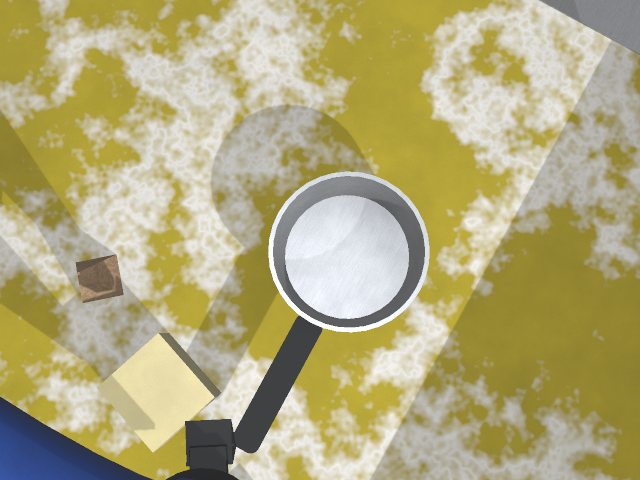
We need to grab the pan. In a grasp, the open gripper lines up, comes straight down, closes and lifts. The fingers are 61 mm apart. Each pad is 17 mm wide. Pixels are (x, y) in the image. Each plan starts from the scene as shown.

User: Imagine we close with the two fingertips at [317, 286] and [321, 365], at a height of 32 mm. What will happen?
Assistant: It swings in the fingers, since they grip too far from its center of mass.

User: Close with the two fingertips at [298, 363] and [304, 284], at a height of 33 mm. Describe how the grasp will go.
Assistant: A finger hits the pan on the way in.
